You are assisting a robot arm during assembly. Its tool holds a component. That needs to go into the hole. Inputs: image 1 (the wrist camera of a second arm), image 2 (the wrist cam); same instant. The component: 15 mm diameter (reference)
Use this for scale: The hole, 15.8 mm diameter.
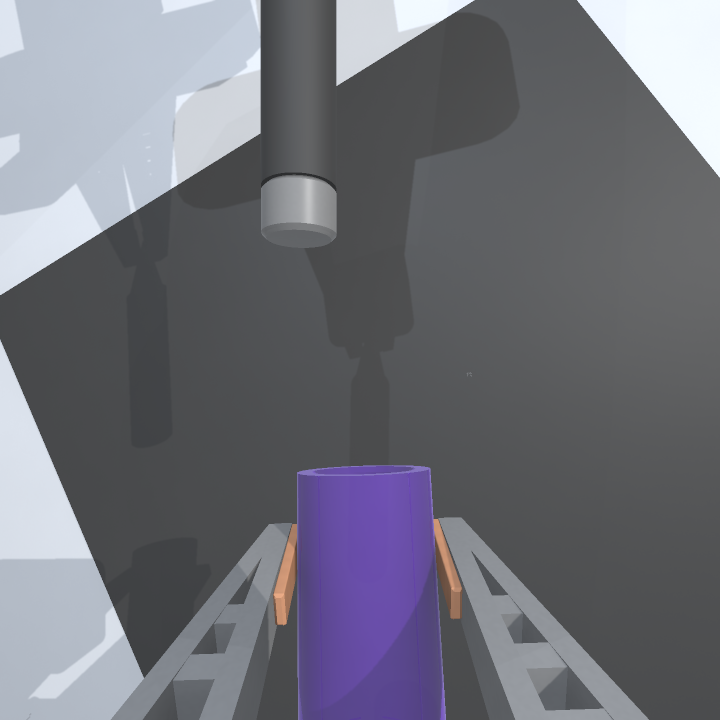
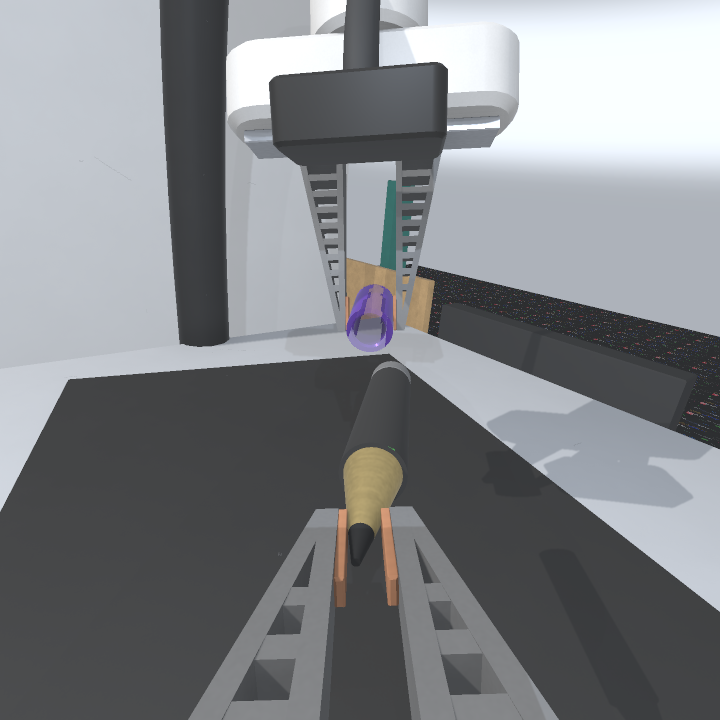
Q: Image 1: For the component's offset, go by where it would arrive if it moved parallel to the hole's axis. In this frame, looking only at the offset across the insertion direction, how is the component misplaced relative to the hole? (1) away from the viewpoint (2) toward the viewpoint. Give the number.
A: 1
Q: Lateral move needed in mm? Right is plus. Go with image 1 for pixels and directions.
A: 11.0 mm
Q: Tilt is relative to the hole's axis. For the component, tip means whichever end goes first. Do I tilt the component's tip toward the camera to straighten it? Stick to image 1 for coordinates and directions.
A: Yes.
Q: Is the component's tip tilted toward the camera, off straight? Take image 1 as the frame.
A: No.
